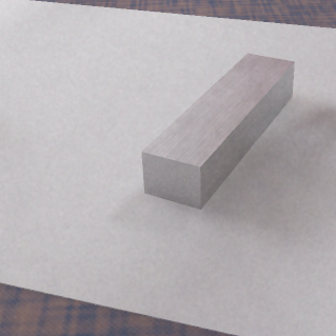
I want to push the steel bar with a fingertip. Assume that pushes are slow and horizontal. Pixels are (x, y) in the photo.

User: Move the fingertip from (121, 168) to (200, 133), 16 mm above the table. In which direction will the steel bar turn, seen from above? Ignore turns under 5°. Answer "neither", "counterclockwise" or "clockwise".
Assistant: counterclockwise
